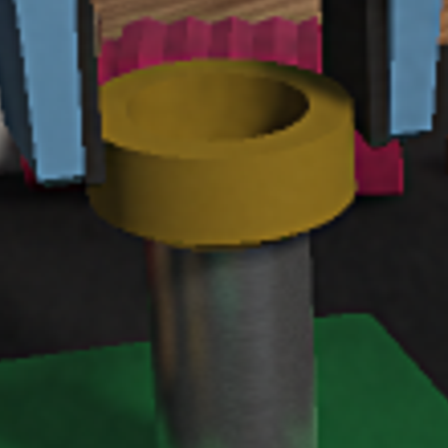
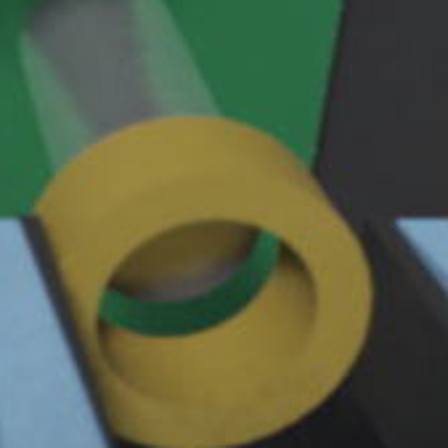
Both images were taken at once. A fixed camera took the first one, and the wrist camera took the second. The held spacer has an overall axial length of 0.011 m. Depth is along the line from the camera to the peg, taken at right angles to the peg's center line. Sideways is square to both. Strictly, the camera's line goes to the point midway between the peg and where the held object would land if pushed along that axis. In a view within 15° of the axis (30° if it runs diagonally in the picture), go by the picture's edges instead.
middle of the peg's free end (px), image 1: (225, 222)
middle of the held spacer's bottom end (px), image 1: (223, 191)
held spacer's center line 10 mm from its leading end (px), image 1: (218, 112)
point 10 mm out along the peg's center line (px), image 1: (221, 141)
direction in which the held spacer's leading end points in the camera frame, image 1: [-0.05, 0.87, 0.49]
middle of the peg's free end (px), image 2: (167, 225)
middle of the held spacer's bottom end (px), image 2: (175, 251)
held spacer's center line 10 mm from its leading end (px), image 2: (204, 310)
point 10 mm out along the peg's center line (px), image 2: (191, 288)
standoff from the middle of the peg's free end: 4 mm
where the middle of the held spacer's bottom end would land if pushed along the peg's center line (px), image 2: (166, 229)
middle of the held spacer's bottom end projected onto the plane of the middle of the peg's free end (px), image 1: (225, 220)
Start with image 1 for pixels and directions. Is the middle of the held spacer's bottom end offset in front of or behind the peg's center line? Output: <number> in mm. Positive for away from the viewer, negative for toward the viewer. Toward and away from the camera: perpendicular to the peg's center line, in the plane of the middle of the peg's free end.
0
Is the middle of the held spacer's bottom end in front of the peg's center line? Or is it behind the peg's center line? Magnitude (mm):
0 mm
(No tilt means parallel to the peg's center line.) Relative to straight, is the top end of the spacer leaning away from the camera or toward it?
It leans 4 degrees toward the camera.
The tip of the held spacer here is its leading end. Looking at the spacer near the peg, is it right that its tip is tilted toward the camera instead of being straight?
No
